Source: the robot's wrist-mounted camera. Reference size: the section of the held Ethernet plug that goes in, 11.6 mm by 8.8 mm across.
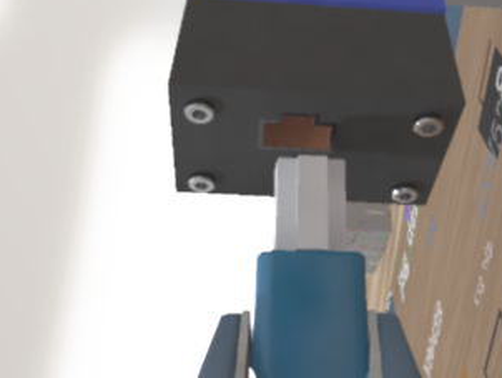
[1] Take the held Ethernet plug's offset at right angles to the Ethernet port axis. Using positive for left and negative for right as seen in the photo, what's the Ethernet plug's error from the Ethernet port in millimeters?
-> -2.3 mm

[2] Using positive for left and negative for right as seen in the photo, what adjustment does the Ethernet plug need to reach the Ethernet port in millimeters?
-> +2.3 mm

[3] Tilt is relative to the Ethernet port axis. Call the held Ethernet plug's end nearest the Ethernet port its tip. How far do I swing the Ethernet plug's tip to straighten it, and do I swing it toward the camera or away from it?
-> 21°, away from the camera

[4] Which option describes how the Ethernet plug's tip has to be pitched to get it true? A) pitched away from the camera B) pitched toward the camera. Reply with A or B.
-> A

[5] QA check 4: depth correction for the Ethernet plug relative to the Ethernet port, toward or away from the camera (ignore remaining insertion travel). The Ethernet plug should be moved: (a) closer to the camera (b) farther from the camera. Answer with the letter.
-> a
